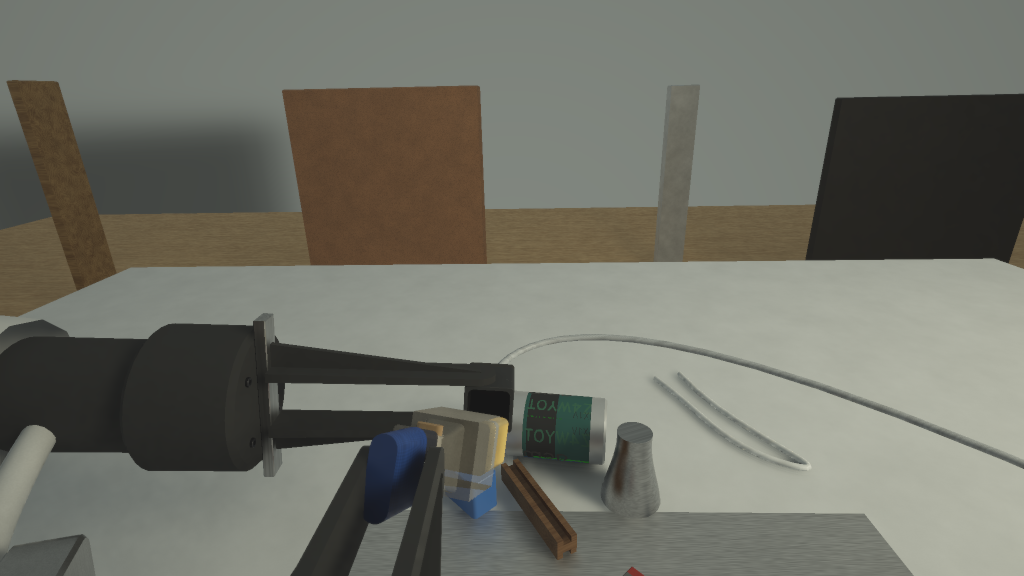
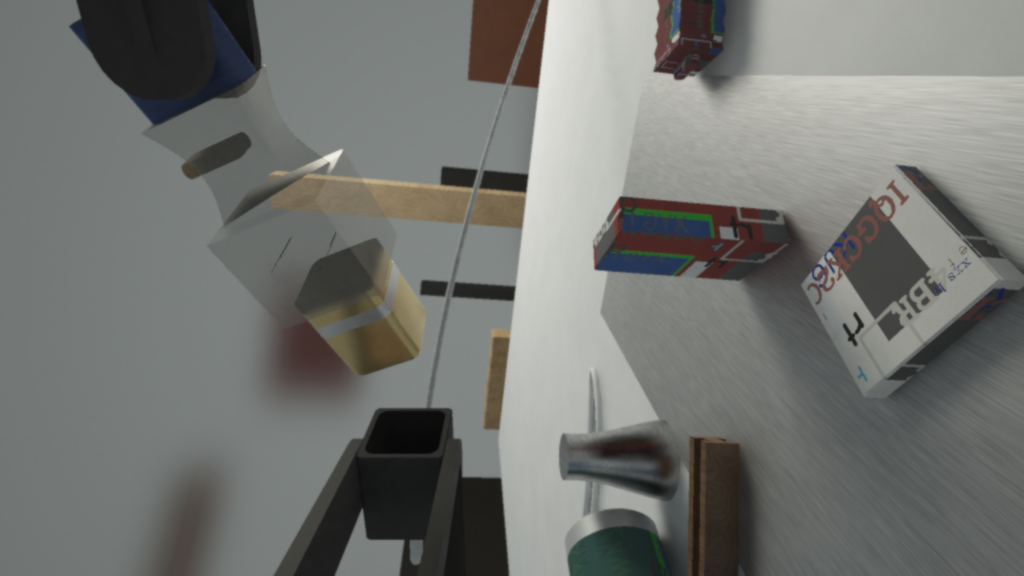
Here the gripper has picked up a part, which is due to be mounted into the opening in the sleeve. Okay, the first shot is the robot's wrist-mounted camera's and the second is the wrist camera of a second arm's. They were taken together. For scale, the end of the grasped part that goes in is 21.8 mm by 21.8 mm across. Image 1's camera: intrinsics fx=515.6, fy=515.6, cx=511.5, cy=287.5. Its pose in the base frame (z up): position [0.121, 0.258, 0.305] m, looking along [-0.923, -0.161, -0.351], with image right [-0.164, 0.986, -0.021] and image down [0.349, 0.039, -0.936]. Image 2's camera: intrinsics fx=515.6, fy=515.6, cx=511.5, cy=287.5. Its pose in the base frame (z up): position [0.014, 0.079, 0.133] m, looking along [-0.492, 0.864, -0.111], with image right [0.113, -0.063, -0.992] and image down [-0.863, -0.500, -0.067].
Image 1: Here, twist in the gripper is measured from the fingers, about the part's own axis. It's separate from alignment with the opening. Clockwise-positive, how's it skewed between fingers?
+7°
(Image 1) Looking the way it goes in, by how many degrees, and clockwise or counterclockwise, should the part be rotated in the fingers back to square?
It should be rotated 7° counterclockwise back to square.
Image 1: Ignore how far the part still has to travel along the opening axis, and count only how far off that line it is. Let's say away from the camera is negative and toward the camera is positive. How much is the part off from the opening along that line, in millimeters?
+2.0 mm
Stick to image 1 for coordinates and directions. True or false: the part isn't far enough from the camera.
True
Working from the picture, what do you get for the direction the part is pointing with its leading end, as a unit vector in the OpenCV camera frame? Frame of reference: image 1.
[0.27, 0.15, 0.95]
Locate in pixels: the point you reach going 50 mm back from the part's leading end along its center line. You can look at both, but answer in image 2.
[290, 209]
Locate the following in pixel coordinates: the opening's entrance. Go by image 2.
[407, 430]
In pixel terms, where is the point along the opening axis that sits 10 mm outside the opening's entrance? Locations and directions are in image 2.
[404, 404]
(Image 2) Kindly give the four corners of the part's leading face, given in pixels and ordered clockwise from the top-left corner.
[369, 329], [426, 309], [420, 357], [356, 377]
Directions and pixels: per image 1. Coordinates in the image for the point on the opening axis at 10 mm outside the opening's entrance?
[487, 418]
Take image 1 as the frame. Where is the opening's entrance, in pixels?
[488, 409]
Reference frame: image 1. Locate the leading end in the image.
[485, 437]
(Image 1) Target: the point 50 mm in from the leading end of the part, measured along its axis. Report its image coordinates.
[444, 453]
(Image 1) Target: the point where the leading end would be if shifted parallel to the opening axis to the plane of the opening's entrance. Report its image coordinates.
[488, 406]
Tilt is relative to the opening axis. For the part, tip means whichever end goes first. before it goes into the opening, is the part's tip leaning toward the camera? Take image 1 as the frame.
no
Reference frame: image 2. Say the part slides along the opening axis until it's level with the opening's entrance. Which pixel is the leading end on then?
[401, 430]
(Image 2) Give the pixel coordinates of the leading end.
[393, 342]
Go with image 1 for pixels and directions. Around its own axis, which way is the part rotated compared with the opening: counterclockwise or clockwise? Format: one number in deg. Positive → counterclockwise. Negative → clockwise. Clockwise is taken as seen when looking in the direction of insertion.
-1
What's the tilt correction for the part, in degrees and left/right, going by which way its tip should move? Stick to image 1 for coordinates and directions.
18° left
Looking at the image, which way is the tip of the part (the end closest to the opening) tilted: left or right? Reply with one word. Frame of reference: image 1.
right
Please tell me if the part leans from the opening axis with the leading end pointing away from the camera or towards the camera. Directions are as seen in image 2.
away
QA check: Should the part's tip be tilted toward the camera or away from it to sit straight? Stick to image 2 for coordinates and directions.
The tip should be tilted 12° toward the camera.
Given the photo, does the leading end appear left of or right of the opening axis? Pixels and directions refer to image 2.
left
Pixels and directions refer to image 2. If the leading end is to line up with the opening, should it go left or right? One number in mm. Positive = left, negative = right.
-2.0
